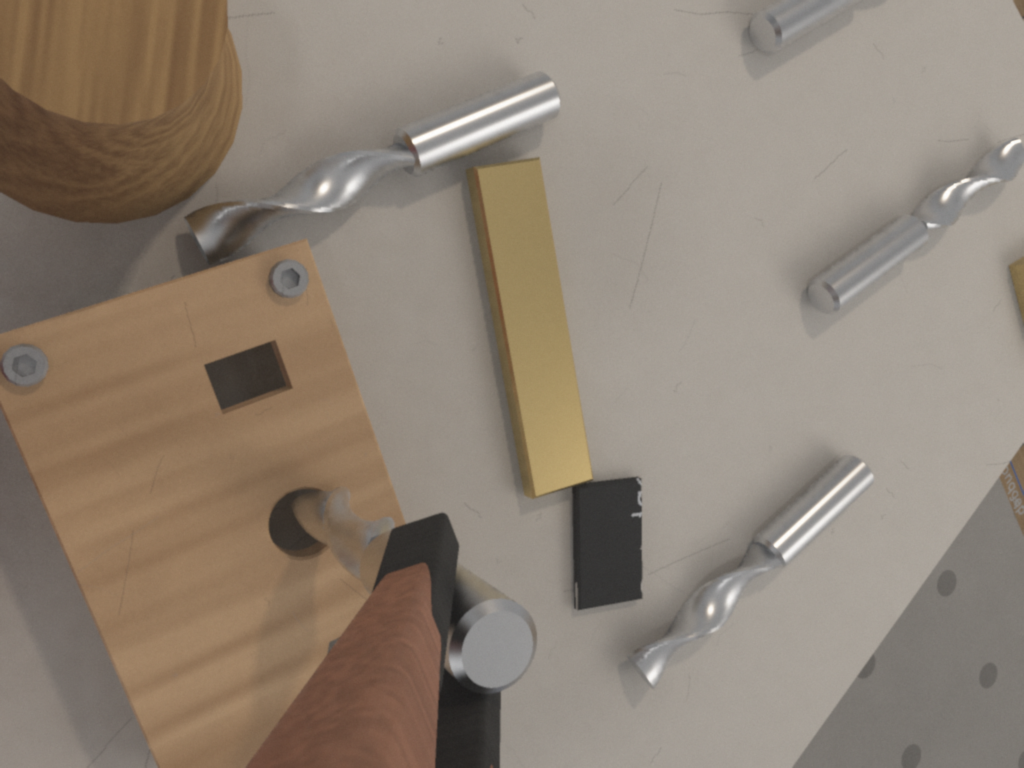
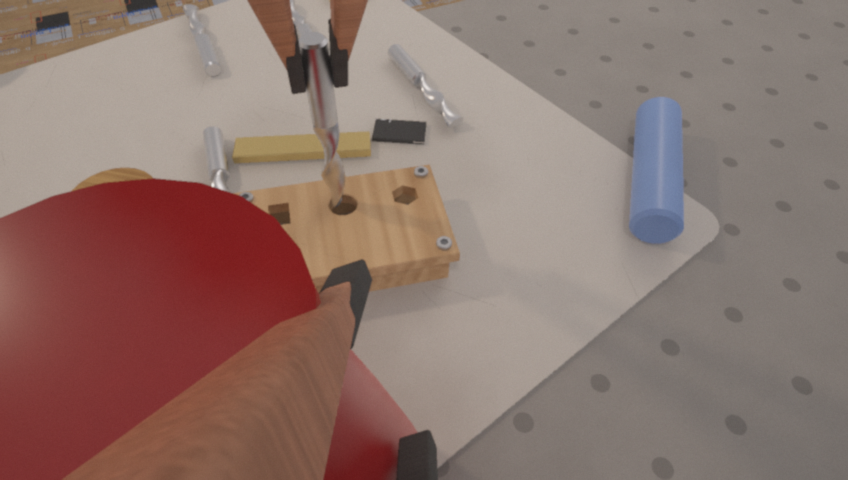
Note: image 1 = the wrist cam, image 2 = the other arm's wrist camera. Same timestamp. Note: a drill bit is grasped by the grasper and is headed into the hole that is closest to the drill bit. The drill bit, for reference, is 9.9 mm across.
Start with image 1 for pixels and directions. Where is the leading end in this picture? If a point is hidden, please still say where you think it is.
x=319, y=503
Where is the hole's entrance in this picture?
x=304, y=523
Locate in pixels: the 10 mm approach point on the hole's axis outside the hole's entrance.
x=317, y=536
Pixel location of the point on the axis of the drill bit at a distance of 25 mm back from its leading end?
x=358, y=535
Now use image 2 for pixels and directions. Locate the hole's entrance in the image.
x=343, y=204
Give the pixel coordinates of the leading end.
x=336, y=199
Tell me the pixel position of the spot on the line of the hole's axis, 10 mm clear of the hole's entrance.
x=340, y=188
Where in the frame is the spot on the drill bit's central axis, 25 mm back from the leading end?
x=330, y=156
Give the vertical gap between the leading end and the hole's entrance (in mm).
0.2
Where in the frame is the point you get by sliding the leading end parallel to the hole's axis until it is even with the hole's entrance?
x=336, y=199
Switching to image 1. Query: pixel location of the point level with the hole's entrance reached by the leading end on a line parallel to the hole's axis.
x=319, y=503
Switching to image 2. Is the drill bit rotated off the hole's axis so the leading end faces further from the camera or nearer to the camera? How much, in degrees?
0°
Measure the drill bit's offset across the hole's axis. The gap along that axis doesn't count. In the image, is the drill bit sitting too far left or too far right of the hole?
Left
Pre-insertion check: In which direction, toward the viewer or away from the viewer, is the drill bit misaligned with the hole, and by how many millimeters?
Away from the viewer, 3.6 mm
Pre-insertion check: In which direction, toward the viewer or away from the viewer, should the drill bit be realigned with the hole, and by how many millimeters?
Toward the viewer, 3.6 mm
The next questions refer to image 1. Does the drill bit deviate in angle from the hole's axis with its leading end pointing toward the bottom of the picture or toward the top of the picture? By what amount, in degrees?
0°
